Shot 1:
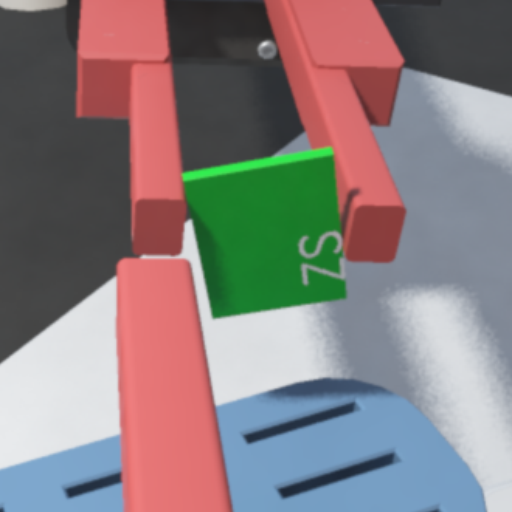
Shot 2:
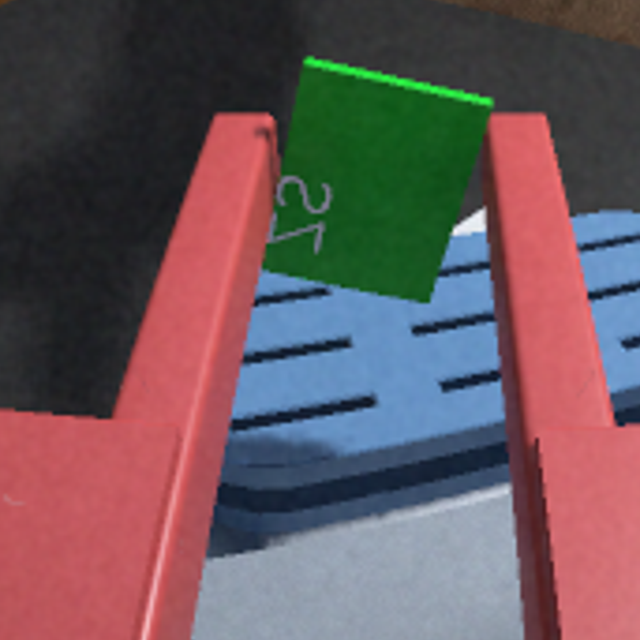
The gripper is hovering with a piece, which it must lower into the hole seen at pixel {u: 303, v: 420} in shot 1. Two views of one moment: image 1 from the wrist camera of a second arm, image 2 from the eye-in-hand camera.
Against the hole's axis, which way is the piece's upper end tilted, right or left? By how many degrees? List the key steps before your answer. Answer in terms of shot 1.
Bottom at (278, 306)
30 mm back along its center line: (258, 173)
If it were straight, that would be at (287, 163)
The difference has a component of 27.6 px left
At about 6.29 px/mm, that's 27.6 / 6.29 = 4.4 mm
Its upper end leans asin(4.4 / 30) = 8° that way, so its bottom points right
Answer: 8 degrees left
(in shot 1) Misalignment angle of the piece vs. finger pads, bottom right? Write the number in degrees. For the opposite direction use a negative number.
14
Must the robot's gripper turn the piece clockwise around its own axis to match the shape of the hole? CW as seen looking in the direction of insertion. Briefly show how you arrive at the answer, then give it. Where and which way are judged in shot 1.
Across its bottom, its midline runs from (212, 316) to (346, 295)
Matched to the hole, that would run from (217, 331) to (338, 281)
So it's rolled about 20° clockwise
Answer: no
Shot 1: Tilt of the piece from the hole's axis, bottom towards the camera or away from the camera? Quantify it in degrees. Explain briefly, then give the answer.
If it were straight, the piece would be seen about 51° from end-on
It's seen about 46° from end-on
Its upper end leans 51 - 46 = 5° towards the camera, so its bottom points away from the camera
Answer: 5 degrees away
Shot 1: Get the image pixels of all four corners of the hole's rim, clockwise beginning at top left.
(243, 433), (355, 399), (362, 407), (248, 442)
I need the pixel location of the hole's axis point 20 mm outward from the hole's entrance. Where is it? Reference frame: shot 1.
(309, 344)
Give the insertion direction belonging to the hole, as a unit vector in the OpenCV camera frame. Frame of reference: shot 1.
[0.07, 0.79, 0.61]
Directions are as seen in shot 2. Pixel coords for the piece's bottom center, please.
(345, 284)
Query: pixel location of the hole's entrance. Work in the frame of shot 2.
(302, 411)
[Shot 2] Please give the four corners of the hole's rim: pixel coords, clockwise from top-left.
(227, 418), (371, 393), (376, 404), (230, 430)
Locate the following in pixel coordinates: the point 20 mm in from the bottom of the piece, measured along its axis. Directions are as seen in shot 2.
(377, 163)
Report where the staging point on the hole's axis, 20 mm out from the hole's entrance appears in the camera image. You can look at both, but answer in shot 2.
(303, 322)
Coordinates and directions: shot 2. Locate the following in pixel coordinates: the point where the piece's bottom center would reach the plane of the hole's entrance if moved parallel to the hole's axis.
(339, 418)
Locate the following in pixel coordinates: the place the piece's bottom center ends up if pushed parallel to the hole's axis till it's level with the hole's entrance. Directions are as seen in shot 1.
(271, 418)
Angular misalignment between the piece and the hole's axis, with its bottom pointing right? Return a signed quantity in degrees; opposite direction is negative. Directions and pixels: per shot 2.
-9
